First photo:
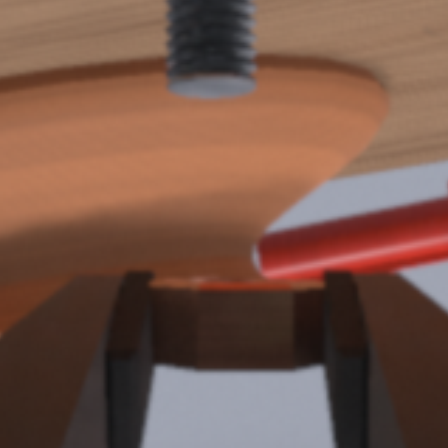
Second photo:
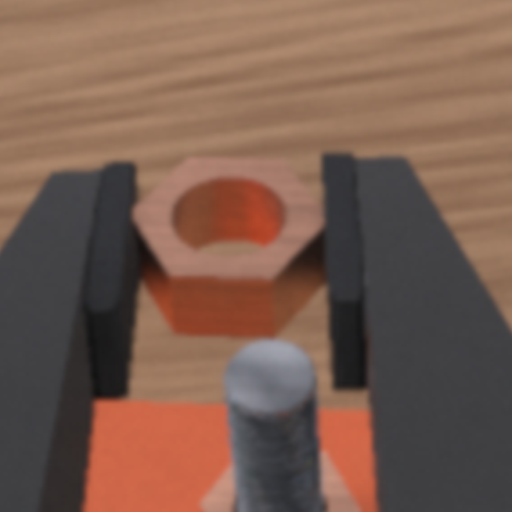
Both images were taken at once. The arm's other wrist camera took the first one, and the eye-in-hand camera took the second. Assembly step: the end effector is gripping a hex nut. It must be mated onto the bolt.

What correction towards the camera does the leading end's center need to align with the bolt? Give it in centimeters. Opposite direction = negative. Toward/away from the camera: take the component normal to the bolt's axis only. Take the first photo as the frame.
-0.19
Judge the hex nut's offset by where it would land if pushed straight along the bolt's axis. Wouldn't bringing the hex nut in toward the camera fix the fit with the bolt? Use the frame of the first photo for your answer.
No
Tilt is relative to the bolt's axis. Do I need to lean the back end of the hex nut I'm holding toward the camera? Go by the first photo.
Yes.
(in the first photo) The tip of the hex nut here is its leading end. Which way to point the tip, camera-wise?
Away from the camera.
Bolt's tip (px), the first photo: [211, 89]
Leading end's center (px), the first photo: [239, 280]
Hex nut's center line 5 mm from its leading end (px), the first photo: [238, 362]
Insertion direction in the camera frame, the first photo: [-0.01, -0.99, 0.17]
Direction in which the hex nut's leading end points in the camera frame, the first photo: [0.01, -1.00, 0.04]
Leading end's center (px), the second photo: [232, 280]
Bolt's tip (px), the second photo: [270, 375]
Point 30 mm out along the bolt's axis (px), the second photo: [245, 41]
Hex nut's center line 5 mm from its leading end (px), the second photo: [228, 217]
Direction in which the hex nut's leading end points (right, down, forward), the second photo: [0.06, 0.72, 0.69]
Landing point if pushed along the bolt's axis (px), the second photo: [243, 400]
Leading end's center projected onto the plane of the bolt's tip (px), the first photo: [237, 82]
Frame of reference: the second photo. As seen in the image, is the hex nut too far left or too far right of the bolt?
Too far left
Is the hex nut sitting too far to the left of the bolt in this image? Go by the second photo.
Yes
